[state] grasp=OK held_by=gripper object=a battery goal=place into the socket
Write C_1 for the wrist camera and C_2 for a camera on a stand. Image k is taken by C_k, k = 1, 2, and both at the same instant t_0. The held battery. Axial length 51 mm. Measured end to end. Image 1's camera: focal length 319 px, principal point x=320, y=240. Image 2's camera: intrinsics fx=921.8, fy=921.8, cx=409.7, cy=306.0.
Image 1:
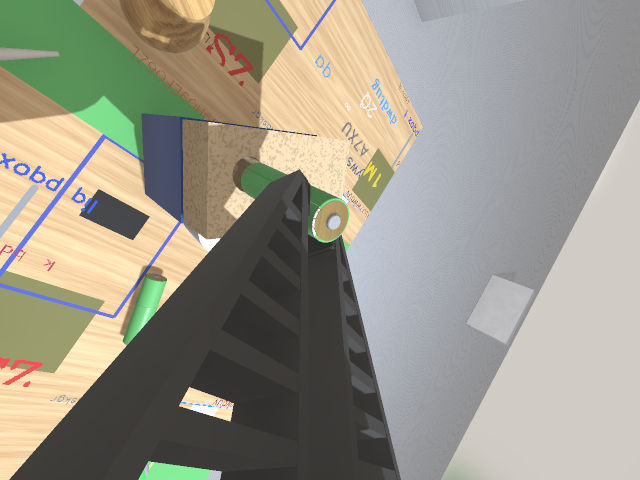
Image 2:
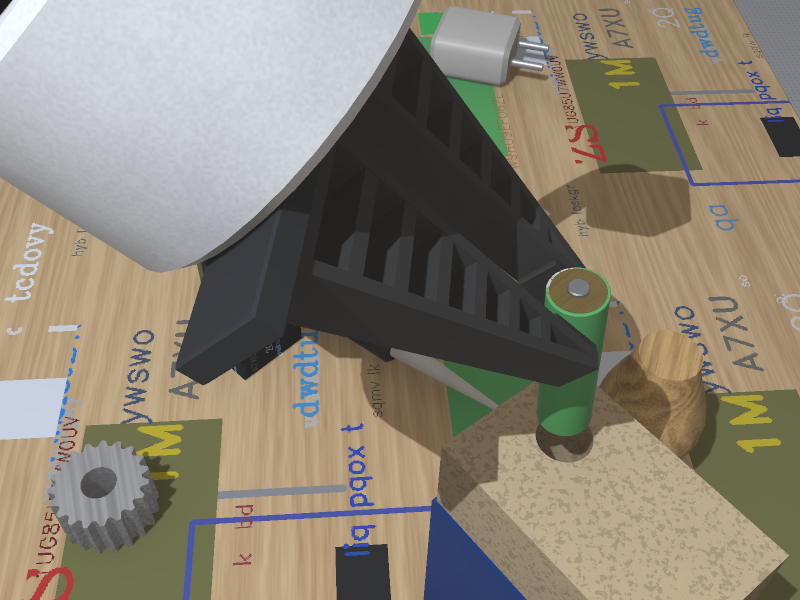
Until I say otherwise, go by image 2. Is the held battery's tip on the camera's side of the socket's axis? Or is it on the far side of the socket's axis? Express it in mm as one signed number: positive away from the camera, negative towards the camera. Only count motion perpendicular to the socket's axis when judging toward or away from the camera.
+0.5

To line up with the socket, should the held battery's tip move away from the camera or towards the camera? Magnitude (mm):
Towards, 0.5 mm

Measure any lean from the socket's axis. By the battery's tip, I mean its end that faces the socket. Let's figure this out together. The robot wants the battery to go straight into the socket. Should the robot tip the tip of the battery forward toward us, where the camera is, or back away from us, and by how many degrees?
Forward toward us, 3 degrees.

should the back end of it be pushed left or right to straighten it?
right

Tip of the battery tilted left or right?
Right

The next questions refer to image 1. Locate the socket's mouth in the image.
x=249, y=174

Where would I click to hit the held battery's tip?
x=256, y=179

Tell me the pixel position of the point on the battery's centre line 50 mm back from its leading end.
x=332, y=221

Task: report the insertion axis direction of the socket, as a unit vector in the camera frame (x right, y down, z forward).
[-0.64, -0.30, 0.71]

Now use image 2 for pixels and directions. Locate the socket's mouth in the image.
x=564, y=437

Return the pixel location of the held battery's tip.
x=563, y=413

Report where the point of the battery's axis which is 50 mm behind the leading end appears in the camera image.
x=578, y=290

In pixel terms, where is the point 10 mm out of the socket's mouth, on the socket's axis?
x=570, y=416

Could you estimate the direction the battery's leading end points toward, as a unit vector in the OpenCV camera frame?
[0.06, 0.63, 0.77]

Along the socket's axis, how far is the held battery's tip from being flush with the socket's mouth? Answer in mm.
9.9 mm

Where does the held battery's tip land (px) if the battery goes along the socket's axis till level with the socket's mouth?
x=558, y=434

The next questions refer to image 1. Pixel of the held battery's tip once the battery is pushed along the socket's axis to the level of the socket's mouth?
x=245, y=176

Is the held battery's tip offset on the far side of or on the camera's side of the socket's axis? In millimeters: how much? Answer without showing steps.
Camera's side, 1.5 mm
